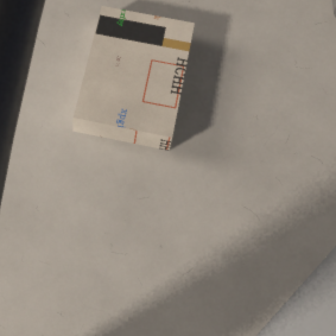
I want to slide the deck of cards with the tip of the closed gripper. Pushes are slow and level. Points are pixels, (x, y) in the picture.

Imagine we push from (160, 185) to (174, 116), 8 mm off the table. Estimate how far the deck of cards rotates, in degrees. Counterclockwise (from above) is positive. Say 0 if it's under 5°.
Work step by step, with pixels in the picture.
In the picture, it goes mostly up.
The center of mass is at (134, 76).
The push's line passes right of the center of mass.
Pushing up, right of the center of mass, turns it counterclockwise.
Answer: 18
